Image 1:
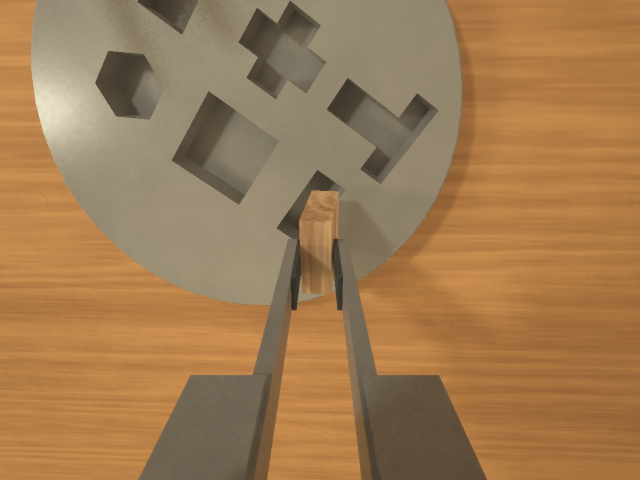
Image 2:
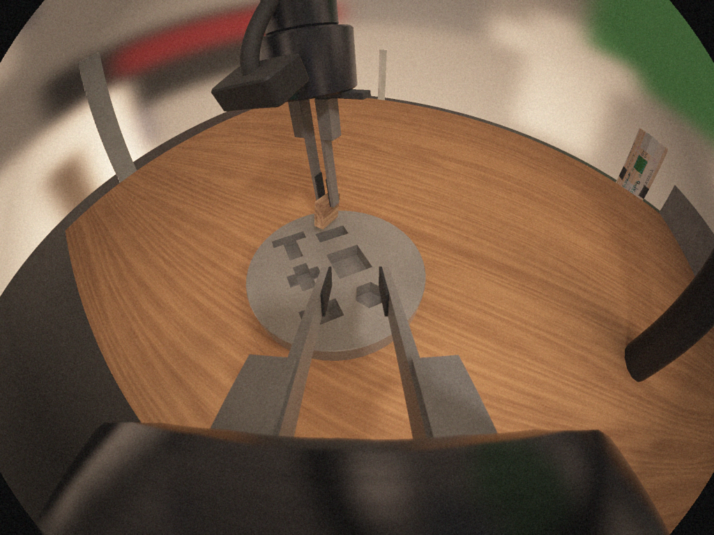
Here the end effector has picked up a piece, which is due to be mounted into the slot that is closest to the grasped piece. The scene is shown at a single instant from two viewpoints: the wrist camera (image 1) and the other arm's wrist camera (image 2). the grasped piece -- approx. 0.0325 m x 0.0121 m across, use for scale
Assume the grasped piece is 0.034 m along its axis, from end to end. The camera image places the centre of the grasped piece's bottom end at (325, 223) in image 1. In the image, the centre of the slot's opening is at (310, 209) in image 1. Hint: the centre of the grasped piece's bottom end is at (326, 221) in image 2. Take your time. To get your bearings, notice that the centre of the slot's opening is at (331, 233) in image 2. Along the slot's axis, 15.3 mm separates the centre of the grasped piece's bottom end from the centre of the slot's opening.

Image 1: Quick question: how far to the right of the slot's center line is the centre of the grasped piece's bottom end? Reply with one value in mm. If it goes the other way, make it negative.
+8.4
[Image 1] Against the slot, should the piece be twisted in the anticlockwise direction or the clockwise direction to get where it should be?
clockwise
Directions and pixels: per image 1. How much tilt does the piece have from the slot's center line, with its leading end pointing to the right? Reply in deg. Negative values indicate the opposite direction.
+4
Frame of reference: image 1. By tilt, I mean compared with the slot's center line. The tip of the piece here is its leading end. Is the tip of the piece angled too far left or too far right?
Too far right
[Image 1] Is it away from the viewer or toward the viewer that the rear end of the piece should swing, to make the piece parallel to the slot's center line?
Toward
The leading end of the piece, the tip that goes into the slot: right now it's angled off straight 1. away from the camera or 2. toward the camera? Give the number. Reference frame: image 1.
2
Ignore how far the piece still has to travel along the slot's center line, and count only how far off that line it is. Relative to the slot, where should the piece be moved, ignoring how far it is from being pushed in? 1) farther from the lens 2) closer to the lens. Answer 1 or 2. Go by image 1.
2
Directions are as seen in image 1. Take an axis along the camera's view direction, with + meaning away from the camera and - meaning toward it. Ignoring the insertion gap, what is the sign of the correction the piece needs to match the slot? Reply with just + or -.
-
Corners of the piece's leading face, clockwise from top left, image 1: (311, 190), (338, 191), (337, 254), (313, 253)
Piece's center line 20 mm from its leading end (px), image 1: (320, 243)
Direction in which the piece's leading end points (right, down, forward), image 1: [0.12, -0.46, 0.88]
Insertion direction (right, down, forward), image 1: [0.04, -0.37, 0.93]
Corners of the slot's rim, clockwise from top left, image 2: (315, 234), (343, 225), (348, 233), (320, 242)
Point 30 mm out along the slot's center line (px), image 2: (330, 214)
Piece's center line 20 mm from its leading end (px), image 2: (327, 207)
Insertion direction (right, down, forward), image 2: [0.00, 0.66, 0.75]
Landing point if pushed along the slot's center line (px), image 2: (327, 230)
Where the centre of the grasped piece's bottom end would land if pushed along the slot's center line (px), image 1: (326, 213)
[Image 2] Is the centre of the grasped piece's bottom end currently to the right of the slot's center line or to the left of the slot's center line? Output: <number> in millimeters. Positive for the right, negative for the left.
-5.3
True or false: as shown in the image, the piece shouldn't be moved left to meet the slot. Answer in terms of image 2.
True
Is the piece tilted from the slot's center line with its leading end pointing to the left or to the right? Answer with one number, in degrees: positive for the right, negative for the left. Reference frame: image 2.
-7
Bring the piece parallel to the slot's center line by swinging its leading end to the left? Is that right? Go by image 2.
No
